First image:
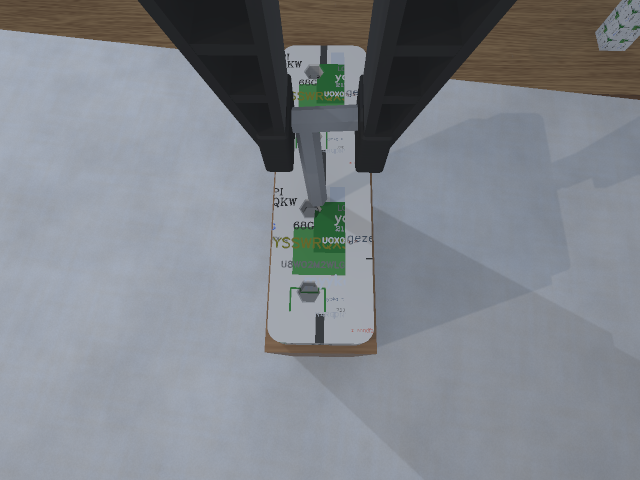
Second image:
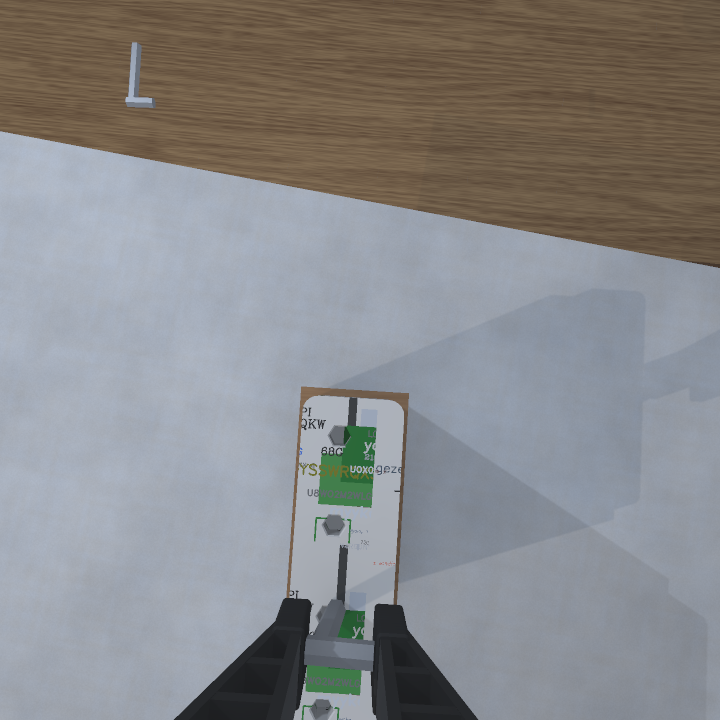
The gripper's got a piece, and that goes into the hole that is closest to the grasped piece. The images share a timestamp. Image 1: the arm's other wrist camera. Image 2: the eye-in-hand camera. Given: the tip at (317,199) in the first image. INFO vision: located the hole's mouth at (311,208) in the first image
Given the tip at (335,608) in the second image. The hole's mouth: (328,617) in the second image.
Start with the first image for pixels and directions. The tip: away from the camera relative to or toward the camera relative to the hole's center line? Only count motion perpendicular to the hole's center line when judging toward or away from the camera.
away
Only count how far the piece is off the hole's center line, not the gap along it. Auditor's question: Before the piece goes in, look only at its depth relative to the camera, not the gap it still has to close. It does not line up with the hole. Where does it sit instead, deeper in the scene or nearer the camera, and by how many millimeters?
Deeper in the scene, 3 mm
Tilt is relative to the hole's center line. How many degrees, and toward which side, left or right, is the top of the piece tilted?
4 degrees, left
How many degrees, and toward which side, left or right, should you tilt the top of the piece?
4 degrees, right
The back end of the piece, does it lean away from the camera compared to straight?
Yes
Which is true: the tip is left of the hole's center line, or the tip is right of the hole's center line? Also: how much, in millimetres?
right, 2 mm
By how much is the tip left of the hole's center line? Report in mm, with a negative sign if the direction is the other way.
-2
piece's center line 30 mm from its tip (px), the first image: (307,135)
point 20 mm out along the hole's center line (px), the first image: (308,180)
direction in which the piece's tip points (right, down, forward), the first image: [0.08, 0.44, 0.89]
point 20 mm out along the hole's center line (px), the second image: (323,652)
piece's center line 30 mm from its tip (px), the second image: (322,642)
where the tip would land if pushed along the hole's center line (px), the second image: (336,608)
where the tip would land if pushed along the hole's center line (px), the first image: (317,200)
